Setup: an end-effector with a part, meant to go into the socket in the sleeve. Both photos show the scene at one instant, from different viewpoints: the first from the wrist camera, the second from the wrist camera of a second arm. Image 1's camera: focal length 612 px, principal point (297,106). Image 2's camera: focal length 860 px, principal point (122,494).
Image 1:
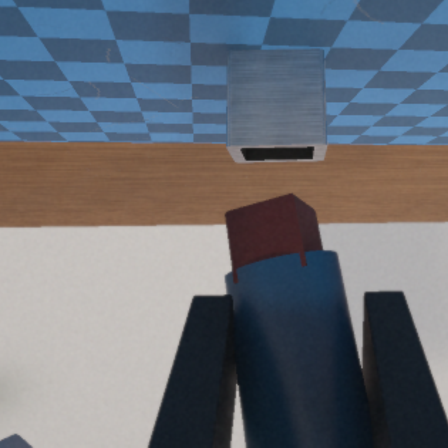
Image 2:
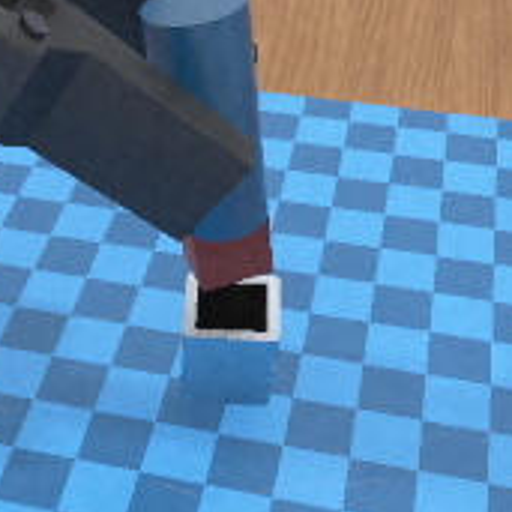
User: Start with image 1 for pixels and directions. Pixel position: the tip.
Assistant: (271,209)
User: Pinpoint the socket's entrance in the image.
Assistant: (278,154)
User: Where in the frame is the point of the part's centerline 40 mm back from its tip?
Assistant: (301,392)
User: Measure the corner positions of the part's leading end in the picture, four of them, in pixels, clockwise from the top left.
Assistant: (226,211), (291,192), (313,208), (253,224)
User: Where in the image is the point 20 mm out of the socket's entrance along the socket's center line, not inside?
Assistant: (279,236)
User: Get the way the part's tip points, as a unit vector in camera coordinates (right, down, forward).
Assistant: [-0.18, -0.89, 0.43]
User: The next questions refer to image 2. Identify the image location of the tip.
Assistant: (227,265)
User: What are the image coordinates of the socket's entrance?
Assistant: (232,305)
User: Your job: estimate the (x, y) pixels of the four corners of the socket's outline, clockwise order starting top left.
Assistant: (198,280), (267,283), (267,332), (194,328)
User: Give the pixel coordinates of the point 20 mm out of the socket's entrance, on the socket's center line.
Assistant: (238,239)
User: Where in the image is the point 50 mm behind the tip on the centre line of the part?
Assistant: (197,36)
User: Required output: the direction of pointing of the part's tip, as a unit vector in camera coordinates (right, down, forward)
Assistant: [0.20, 0.70, 0.68]
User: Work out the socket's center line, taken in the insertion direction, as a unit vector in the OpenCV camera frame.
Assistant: [0.03, 0.58, 0.81]
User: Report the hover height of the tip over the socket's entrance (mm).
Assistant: 14 mm
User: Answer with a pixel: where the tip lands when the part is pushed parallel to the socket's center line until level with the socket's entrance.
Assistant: (223,310)
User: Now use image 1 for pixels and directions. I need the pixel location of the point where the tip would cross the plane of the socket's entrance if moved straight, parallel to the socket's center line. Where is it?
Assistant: (270,152)
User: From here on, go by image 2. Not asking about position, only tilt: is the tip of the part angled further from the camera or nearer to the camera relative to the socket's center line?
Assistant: Nearer
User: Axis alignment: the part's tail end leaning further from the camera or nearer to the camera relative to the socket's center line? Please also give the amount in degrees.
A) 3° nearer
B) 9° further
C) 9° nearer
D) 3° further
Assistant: B
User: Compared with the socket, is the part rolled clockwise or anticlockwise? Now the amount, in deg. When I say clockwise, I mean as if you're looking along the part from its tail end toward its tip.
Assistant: Anticlockwise, 18°
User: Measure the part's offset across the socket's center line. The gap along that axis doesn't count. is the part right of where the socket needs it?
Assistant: no
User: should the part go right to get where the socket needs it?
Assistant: yes
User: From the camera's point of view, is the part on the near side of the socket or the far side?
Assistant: The near side.
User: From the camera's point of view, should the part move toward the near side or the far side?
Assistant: Toward the far side.
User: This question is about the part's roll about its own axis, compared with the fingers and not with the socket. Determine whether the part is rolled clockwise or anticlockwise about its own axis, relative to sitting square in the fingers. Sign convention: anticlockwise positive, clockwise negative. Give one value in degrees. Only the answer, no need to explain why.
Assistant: 19
